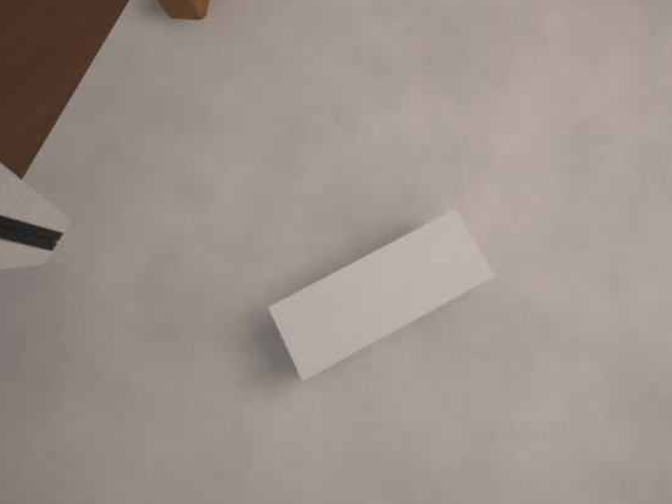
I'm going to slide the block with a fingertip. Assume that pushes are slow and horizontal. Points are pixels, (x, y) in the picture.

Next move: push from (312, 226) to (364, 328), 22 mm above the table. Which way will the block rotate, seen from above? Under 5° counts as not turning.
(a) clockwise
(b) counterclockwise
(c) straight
b
